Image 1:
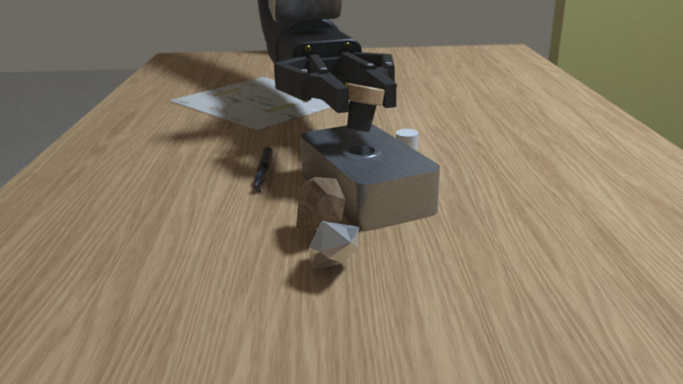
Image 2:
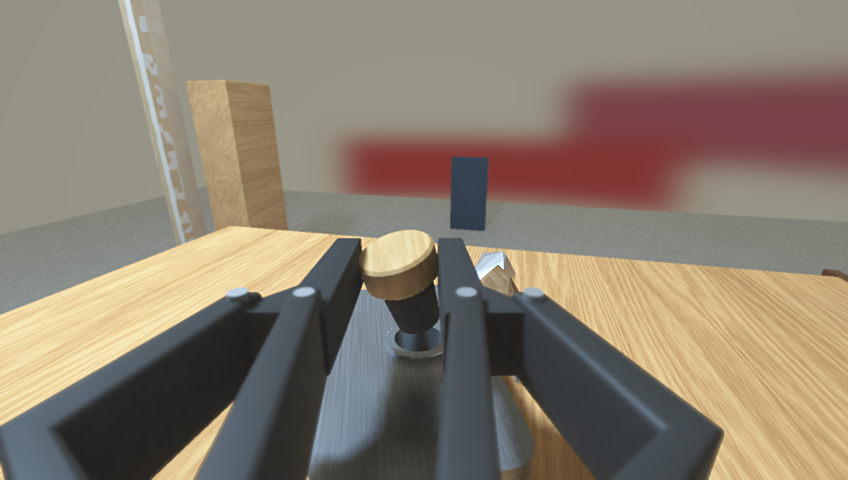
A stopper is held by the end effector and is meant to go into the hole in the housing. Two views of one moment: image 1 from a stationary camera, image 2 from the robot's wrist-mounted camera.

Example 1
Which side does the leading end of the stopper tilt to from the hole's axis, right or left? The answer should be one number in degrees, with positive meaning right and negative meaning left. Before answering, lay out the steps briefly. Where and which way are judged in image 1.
Leading end at (358, 129)
30 mm back along its center line: (366, 87)
If it were straight, that would be at (357, 88)
The difference has a component of 8.3 px right
At about 1.44 px/mm, that's 8.3 / 1.44 = 5.8 mm
Its rear end leans asin(5.8 / 30) = 11° that way, so its leading end points left
So: -11
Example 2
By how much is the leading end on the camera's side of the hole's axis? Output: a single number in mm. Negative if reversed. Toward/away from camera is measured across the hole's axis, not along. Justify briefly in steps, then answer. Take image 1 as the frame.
Image 1: leading end at (358, 129), hole at (361, 150)
Image 2: leading end at (418, 317), hole at (418, 337)
Let g be the gap along the axis, d the offset away from image 1's camera, and s the offset to the right in image 1
s ≈ -2.4 mm
In image 1 it looks 14.5 mm out along the axis: 0.93 g + 0.36 d = 14.5
In image 2 it looks 7.0 mm out along the axis: 0.84 g - 0.52 d + 0.18 s = 7.0
Solving: g = 13.0 mm, d = 6.7 mm
So: -6.7
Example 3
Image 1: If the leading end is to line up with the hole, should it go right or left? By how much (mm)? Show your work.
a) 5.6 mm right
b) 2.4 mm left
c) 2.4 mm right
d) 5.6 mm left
Leading end at (358, 129), hole at (361, 150)
Gap along the axis ≈ 13.0 mm
Pushed straight in, it lands at (358, 147)
Its miss has a component of 3.4 px left
Scale that way ≈ 1.4 px/mm
Offset = 3.4 / 1.4 = 2.4 mm
So: c
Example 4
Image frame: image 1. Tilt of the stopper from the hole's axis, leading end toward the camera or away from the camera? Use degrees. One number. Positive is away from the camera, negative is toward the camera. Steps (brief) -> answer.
If it were straight, the stopper would be seen about 71° from end-on
It's seen about 86° from end-on
Its rear end leans 86 - 71 = 15° away from the camera, so its leading end points toward the camera
So: -15
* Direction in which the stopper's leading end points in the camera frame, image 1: [-0.18, 0.97, 0.17]
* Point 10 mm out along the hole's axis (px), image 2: (418, 315)
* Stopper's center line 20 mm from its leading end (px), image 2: (403, 275)
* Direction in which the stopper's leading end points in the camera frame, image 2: [0.26, 0.83, 0.50]
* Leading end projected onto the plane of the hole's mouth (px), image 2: (418, 347)
